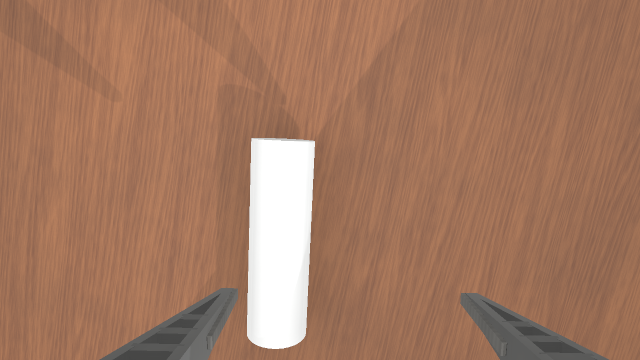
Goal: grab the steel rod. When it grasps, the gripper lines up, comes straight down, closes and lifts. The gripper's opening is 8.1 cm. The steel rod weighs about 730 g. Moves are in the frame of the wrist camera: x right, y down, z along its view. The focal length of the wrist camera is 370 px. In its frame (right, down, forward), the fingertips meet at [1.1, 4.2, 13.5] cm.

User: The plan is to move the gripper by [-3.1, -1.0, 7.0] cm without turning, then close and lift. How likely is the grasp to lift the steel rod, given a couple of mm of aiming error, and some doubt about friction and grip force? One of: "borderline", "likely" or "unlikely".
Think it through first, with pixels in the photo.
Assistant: Open fingertips: [210, 236] and [355, 239]
Their height above the table: 1.4 cm
Way in: clear.
The fingers overlap it by 2.0 cm from their tips.
Width at the pads: 3.3 cm
Once gripped, the pads press on it head-on.
Weight: about 730 g
Center of mass: [279, 239], 0.3 cm horizontally from the middle of where it's gripped
The pads can hold that.
Answer: likely

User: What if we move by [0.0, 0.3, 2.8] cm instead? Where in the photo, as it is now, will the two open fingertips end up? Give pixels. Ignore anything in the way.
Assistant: [252, 280] and [436, 284]

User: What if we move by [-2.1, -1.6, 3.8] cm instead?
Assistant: [211, 234] and [385, 237]

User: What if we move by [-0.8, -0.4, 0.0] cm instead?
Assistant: [215, 283] and [437, 287]

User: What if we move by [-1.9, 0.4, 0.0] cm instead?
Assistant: [185, 304] and [406, 309]

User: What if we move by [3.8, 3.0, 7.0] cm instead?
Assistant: [334, 309] and [481, 312]

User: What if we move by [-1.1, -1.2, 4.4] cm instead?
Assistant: [236, 240] and [403, 243]

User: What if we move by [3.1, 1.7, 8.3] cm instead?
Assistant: [321, 279] and [459, 282]

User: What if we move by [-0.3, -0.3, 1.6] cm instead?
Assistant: [240, 273] and [438, 277]
